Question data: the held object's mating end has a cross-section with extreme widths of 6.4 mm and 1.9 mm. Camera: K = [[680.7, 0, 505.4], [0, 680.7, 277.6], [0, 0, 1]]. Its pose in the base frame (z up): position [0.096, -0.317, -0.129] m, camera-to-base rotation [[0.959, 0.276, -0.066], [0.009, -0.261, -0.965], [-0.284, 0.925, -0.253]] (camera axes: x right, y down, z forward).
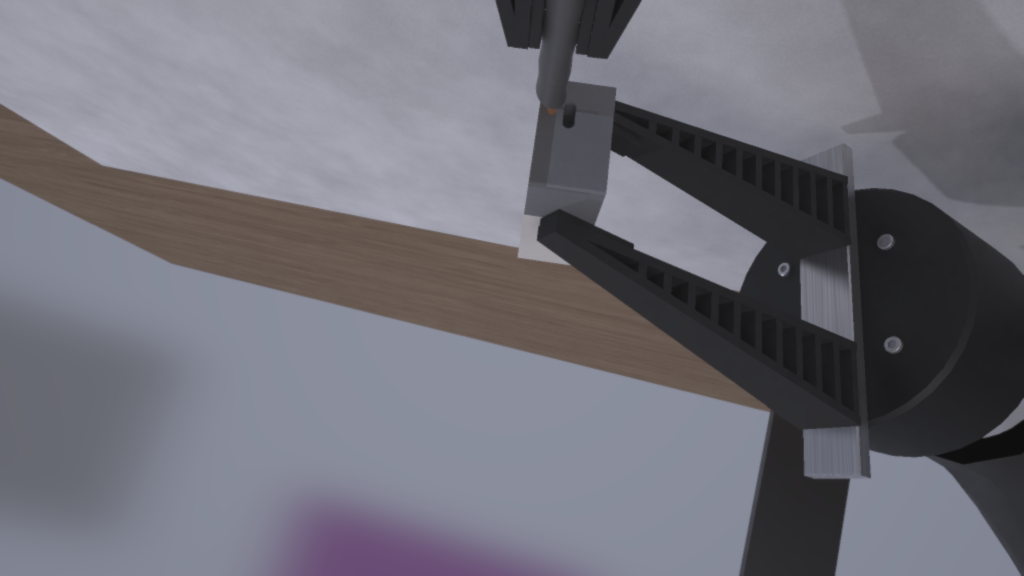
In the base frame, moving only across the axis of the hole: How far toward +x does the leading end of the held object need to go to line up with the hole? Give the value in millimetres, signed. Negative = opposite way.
5.2
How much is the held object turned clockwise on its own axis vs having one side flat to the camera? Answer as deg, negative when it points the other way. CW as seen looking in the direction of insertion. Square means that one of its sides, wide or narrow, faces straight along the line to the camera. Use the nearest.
-23
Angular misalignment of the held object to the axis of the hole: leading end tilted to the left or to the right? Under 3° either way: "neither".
neither
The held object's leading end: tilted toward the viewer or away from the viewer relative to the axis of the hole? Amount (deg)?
Away, 8°
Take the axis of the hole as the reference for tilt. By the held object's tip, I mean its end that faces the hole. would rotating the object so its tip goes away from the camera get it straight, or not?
no
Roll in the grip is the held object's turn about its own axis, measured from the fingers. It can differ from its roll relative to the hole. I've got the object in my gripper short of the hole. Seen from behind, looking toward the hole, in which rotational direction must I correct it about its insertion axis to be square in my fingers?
Clockwise
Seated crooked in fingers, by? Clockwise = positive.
-22°
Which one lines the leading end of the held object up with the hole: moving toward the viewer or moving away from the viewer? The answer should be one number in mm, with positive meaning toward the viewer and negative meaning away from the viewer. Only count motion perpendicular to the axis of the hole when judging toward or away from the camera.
2.0
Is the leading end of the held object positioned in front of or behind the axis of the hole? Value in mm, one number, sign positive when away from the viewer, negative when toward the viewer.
2.0
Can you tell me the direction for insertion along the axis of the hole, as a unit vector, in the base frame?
[0.00, -0.99, 0.11]
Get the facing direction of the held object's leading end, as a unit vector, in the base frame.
[-0.01, -1.00, -0.02]
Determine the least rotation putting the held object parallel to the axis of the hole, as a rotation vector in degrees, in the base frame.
[-8, 0, 0]
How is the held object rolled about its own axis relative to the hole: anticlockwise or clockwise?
Anticlockwise
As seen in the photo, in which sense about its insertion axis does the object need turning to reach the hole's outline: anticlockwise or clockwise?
clockwise
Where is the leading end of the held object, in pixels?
(549, 102)
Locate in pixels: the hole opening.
(569, 114)
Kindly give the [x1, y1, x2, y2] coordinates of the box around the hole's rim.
[562, 101, 576, 127]
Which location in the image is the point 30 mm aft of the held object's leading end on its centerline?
(561, 23)
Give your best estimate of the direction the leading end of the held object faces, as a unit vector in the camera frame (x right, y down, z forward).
[-0.01, 0.24, 0.97]
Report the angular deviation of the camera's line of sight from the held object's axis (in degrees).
29°
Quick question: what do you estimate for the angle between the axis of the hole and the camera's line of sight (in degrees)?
36°
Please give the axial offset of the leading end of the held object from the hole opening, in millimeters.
0.5 mm
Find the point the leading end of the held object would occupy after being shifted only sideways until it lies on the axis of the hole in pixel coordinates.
(569, 113)
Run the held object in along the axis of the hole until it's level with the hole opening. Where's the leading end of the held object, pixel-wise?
(549, 103)
